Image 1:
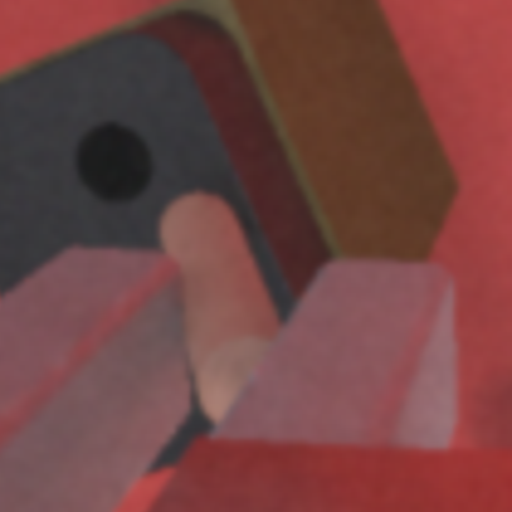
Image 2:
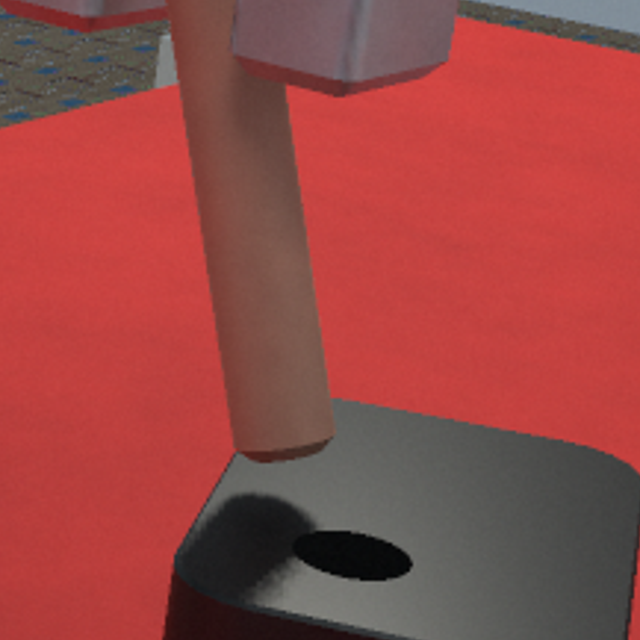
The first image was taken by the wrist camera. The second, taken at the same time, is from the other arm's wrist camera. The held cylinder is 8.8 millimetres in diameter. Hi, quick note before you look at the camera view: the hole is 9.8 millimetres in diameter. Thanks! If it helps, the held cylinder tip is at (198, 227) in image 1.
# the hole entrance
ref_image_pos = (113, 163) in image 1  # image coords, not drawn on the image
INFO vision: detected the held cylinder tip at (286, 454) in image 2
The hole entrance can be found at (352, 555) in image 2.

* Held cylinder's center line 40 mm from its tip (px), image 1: (234, 339)
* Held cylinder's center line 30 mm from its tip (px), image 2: (235, 106)
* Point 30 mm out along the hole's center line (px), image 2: (413, 202)
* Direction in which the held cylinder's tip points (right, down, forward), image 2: [0.17, 0.97, 0.17]
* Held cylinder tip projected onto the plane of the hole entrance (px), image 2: (280, 492)
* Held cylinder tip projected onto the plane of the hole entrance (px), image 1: (206, 220)
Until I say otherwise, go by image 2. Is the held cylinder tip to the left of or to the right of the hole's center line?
Left
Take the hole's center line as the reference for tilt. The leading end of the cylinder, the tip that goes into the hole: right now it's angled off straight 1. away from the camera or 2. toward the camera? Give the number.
2
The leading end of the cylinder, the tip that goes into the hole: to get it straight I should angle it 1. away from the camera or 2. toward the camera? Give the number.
1
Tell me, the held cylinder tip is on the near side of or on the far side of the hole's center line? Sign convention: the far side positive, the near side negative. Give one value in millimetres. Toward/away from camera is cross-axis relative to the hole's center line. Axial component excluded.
10.9
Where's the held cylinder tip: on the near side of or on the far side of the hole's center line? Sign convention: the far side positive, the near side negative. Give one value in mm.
10.9
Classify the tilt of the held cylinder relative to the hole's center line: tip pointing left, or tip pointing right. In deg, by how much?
Right, 17.2°
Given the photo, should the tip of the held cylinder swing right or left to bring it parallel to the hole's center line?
Left
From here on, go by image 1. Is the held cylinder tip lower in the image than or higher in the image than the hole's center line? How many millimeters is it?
Lower, 6.3 mm
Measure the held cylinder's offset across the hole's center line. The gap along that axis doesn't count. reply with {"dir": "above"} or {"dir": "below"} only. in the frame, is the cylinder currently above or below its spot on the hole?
{"dir": "below"}
